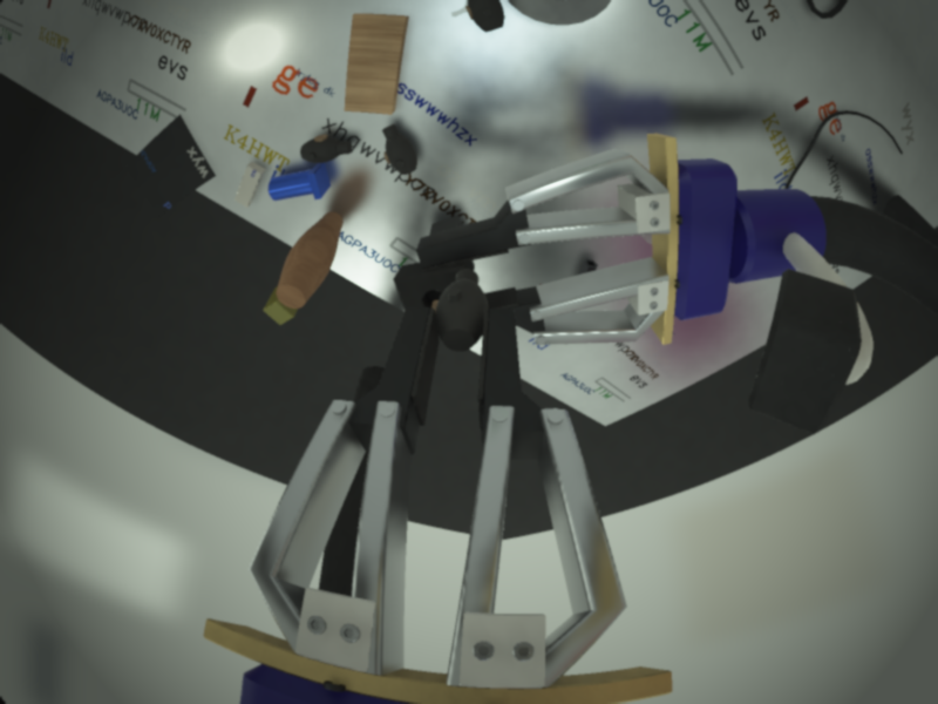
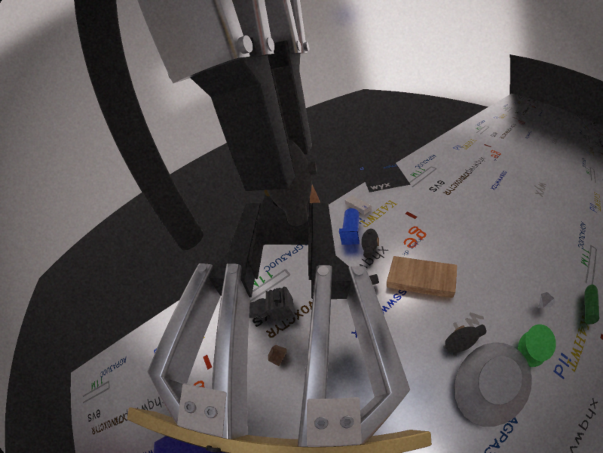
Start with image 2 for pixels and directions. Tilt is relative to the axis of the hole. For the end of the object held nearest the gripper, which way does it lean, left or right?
left

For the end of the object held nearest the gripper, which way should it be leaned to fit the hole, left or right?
right

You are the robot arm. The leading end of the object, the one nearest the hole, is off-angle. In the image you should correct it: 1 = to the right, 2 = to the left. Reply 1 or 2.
2

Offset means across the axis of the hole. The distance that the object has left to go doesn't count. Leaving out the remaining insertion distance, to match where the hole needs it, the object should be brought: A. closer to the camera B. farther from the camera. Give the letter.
B

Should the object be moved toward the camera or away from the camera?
away from the camera

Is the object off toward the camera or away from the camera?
toward the camera

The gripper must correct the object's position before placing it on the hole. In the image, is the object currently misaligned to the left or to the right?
To the right

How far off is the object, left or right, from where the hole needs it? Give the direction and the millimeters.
7.2 mm right
